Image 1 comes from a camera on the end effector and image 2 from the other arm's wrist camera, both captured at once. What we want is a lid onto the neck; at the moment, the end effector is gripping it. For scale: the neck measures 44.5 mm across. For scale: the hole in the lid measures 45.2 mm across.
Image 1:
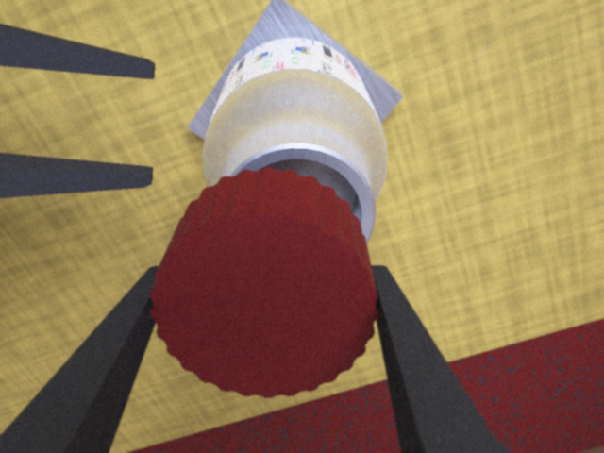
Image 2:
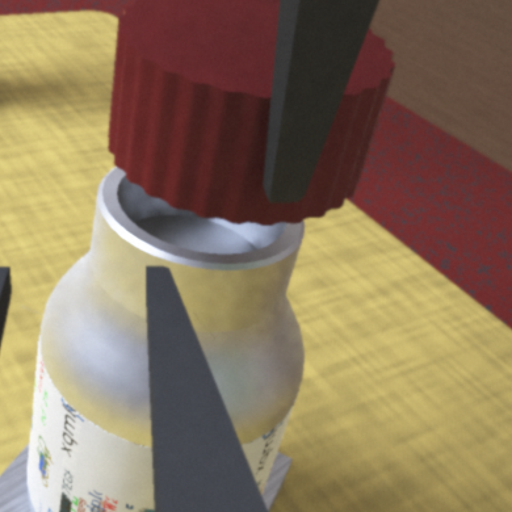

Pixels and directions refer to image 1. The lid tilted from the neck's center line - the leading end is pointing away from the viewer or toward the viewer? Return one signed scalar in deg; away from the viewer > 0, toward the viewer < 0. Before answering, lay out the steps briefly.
If it were straight, the lid would be seen about 34° from end-on
It's seen about 31° from end-on
Its rear end leans 34 - 31 = 3° toward the viewer, so its leading end points away from the viewer
Answer: 3
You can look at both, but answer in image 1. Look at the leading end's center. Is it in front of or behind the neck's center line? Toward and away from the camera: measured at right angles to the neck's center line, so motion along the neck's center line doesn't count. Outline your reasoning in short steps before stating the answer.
Image 1: leading end at [270, 257], neck at [296, 219]
Image 2: leading end at [232, 150], neck at [202, 201]
Let g be the gap along the axis, d the offset away from image 1's camera, and s the offset to the right in image 1
s ≈ -6.7 mm
In image 1 it looks 9.4 mm out along the axis: 0.49 g + 0.87 d + 0.04 s = 9.4
In image 2 it looks 10.9 mm out along the axis: 0.85 g + 0.15 d + 0.5 s = 10.9
Solving: g = 16.4 mm, d = 1.9 mm
Answer: behind
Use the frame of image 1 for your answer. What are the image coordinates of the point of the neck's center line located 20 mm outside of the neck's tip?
[297, 259]
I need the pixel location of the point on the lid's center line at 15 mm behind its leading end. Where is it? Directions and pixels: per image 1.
[267, 291]
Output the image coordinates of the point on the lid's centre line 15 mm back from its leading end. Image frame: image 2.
[246, 80]
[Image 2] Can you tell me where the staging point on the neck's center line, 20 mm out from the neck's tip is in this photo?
[220, 118]
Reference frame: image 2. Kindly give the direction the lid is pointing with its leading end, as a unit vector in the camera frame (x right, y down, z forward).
[-0.09, 0.81, 0.57]
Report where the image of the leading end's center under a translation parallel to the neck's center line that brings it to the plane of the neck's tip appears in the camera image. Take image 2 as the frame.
[216, 220]
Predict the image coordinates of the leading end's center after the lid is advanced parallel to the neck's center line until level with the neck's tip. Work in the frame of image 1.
[272, 224]
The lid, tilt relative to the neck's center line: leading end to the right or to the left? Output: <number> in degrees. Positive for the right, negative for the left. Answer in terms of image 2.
2
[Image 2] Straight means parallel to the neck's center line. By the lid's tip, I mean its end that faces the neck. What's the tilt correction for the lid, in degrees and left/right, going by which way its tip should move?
2° left
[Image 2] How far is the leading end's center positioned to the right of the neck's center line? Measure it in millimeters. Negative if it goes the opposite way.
3.8
